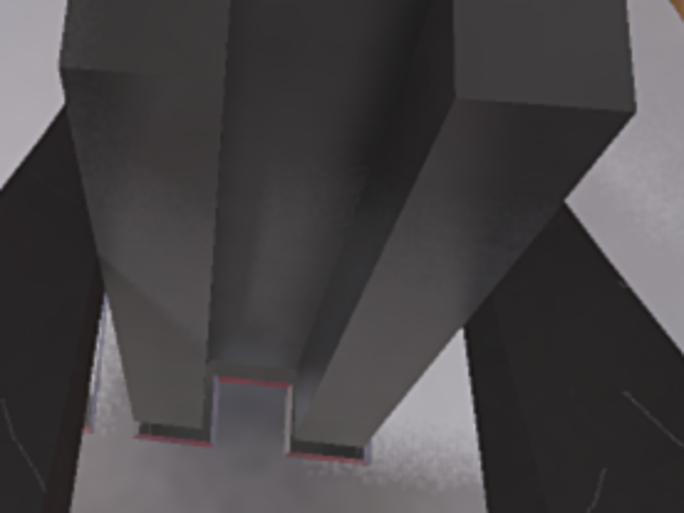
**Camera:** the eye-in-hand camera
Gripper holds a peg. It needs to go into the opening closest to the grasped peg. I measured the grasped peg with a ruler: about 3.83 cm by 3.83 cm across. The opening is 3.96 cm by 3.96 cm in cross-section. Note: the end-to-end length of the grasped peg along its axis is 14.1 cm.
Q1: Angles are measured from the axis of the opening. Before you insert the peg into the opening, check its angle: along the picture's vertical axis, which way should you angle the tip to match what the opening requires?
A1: Up
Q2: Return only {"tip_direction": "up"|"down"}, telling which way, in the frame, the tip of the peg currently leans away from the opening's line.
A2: {"tip_direction": "down"}
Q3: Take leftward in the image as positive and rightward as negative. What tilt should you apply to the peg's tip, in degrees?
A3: -3°
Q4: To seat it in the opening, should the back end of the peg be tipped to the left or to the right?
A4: left
